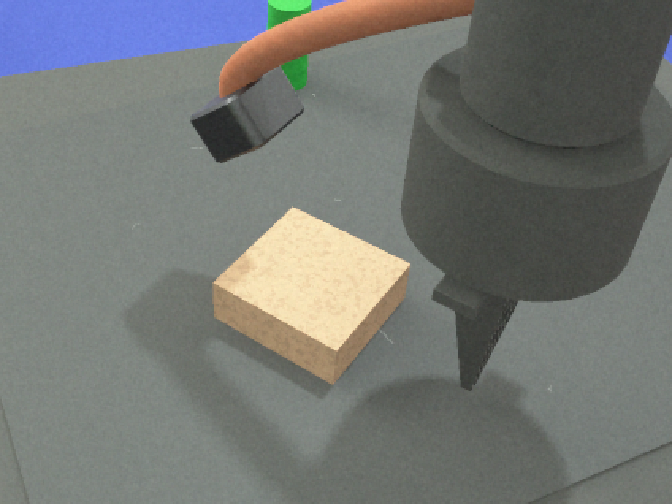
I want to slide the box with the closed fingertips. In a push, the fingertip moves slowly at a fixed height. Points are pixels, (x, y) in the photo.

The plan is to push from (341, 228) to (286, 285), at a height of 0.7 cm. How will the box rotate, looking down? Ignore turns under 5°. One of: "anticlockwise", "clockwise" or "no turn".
anticlockwise
